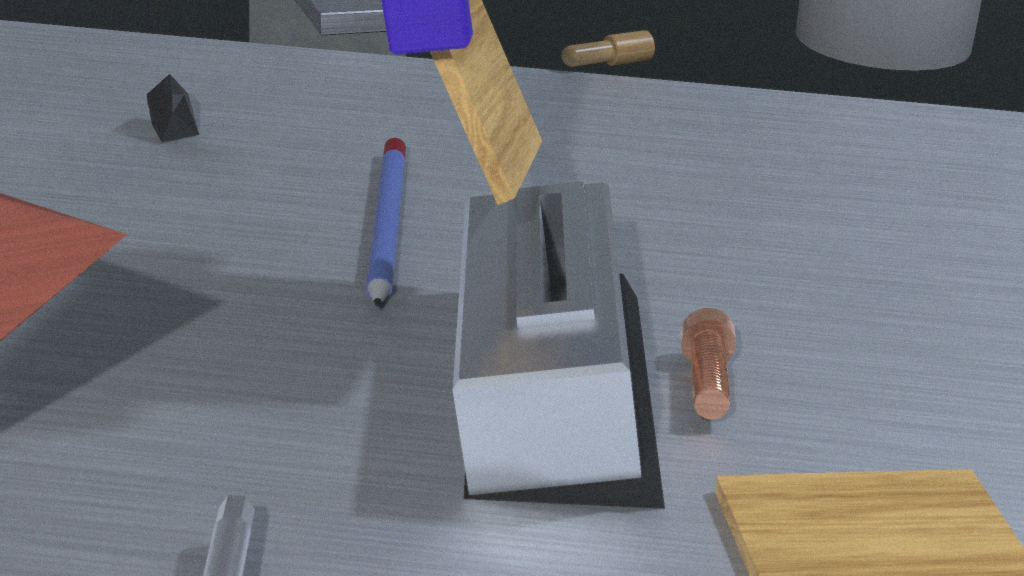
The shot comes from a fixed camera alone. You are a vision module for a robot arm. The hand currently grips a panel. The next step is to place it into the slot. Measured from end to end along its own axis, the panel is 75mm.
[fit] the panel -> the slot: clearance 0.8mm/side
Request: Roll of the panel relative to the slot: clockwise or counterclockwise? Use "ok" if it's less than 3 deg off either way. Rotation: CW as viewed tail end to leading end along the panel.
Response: clockwise
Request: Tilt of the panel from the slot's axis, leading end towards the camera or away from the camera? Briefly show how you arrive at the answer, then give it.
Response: If it were straight, the panel would be seen about 67° from end-on
It's seen about 80° from end-on
Its tail end leans 80 - 67 = 13° away from the camera, so its leading end points towards the camera
=> towards
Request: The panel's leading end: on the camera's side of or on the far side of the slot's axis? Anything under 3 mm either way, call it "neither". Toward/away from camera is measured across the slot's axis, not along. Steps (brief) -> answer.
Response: Leading end at (521, 171), slot at (552, 244)
Gap along the axis ≈ 12.3 mm
Pushed straight in, it lands at (526, 211)
Its miss has a component of 35.9 px away from the camera
Scale that way ≈ 1.49 px/mm
Offset = 35.9 / 1.49 = 24.1 mm
=> far side
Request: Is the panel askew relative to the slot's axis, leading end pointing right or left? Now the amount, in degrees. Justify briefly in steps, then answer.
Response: Leading end at (521, 171)
30 mm back along its center line: (478, 73)
If it were straight, that would be at (508, 70)
The difference has a component of 30.0 px left
At about 3.63 px/mm, that's 30.0 / 3.63 = 8.3 mm
Its tail end leans asin(8.3 / 30) = 16° that way, so its leading end points right
=> 16 deg right
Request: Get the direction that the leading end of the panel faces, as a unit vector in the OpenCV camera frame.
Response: [0.40, 0.89, 0.23]
